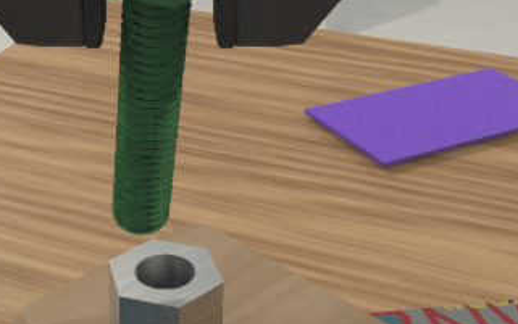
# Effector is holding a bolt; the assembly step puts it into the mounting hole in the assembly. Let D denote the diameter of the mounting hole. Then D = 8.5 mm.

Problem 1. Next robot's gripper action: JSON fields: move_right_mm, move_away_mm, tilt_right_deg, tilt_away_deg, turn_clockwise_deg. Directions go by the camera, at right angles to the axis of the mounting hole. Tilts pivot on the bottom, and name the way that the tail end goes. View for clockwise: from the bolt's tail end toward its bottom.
{"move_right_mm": 3.4, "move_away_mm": -0.1, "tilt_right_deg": -3, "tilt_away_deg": 20, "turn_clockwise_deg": 0}
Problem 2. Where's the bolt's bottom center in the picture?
(140, 213)
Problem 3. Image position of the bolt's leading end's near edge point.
(139, 236)
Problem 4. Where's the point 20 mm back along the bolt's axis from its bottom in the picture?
(148, 108)
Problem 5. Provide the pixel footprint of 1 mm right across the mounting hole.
7.2
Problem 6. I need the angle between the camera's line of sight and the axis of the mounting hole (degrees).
55.9
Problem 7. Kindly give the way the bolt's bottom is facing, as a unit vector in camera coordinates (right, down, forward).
[-0.06, 0.79, 0.61]
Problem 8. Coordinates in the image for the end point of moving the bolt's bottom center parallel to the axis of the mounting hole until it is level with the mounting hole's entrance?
(140, 271)
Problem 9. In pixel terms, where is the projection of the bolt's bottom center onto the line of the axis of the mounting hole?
(165, 213)
